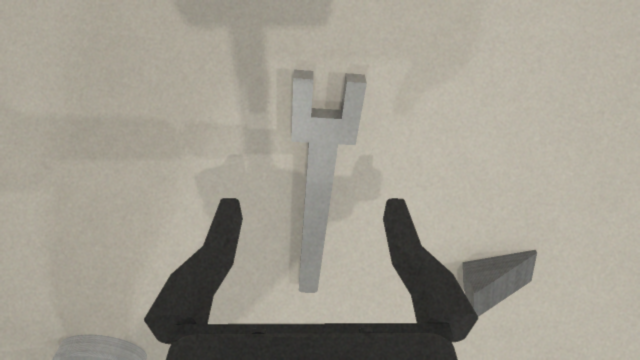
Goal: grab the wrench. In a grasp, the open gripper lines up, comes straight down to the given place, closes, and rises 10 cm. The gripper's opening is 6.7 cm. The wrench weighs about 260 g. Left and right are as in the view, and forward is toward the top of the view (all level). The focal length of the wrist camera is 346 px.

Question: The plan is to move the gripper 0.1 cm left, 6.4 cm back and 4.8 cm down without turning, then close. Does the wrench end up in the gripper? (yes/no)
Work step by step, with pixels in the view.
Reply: Open fingertips: (264, 222) and (360, 223)
Their height above the table: 0.5 cm
Way in: clear.
The fingers overlap it by 0.4 cm from their tips.
Width at the pads: 1.6 cm
Once gripped, the pads press on it head-on.
Weight: about 260 g
Center of mass: (316, 201), 2.1 cm horizontally from the middle of where it's gripped
The pads can hold that.
Answer: yes

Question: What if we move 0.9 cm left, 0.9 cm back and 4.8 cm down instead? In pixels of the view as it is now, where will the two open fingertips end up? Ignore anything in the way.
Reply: (240, 161) and (354, 161)

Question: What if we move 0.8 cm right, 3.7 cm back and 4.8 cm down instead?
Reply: (274, 195) and (379, 195)

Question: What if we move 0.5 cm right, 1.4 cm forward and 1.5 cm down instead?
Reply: (252, 165) and (393, 166)
